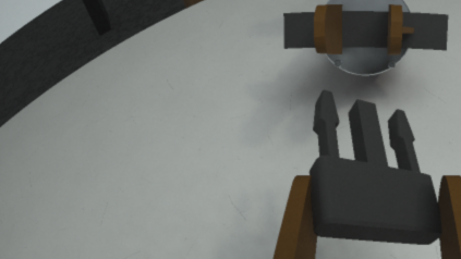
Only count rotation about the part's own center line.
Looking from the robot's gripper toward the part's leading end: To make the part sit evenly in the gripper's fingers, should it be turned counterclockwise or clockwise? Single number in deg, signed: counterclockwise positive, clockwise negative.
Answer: 28.4

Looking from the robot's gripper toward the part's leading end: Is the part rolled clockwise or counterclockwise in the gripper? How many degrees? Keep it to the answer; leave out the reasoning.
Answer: Clockwise, 28.4°

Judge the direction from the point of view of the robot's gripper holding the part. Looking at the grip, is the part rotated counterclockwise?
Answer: No

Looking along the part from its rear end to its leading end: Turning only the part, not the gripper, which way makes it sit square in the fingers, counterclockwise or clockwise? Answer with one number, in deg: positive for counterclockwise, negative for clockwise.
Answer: 28.4
